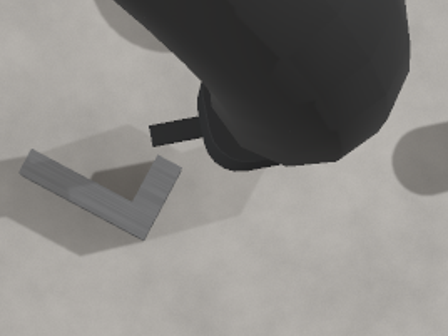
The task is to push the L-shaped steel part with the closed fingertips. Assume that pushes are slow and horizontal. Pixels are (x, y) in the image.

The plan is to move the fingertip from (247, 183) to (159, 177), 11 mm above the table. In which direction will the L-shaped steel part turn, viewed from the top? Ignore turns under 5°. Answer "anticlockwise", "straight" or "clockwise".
anticlockwise
